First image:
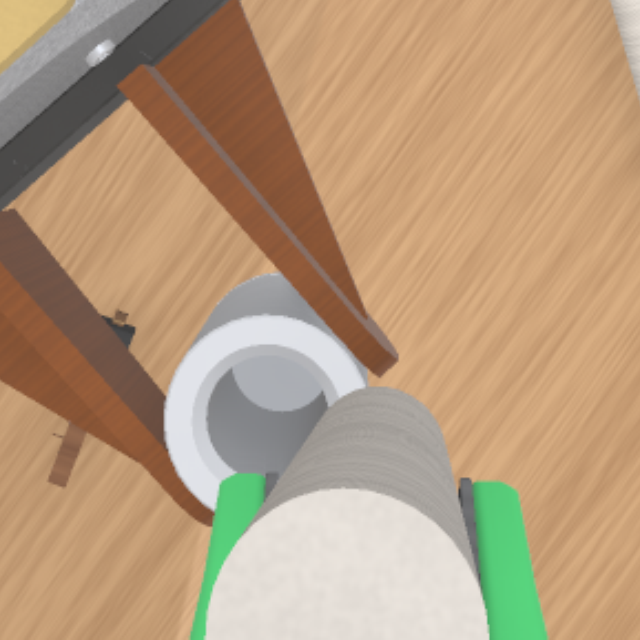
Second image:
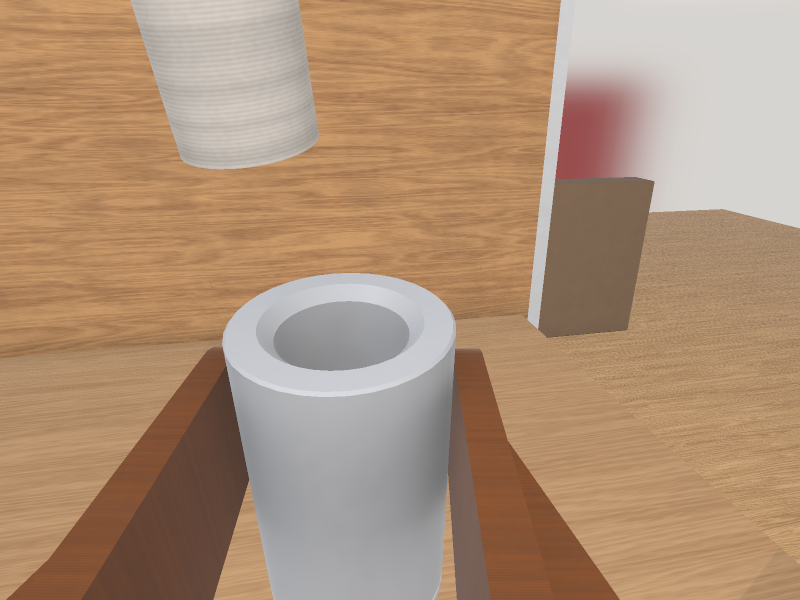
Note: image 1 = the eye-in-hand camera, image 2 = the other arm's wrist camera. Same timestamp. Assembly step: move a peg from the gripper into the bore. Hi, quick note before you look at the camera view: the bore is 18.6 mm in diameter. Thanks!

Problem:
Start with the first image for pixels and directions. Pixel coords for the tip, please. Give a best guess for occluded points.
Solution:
(378, 457)

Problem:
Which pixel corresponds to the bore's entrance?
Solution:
(267, 421)

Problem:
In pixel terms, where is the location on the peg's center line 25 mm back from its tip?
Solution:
(373, 482)

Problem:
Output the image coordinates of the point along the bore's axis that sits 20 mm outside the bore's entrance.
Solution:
(259, 455)

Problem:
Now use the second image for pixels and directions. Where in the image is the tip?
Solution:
(250, 143)

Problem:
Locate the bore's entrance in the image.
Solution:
(341, 321)

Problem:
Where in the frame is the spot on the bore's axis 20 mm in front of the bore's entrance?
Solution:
(331, 174)

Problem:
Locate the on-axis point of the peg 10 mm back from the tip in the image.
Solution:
(232, 62)

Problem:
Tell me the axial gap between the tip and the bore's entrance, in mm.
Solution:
21.5

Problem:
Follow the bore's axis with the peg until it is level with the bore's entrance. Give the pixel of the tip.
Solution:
(270, 285)

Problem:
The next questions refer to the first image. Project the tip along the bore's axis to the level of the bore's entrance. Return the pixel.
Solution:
(374, 420)

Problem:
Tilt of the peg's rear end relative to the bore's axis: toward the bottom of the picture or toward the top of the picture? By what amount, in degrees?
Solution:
8° up

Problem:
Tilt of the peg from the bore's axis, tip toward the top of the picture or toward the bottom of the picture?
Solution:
Down

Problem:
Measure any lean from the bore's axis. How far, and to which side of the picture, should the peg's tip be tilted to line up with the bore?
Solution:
3° to the left

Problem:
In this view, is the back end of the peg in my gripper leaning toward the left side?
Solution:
Yes

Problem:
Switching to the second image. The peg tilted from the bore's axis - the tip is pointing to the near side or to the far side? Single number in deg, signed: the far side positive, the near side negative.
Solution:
7

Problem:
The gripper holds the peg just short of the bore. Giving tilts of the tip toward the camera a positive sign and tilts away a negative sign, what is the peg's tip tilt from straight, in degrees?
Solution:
-7°
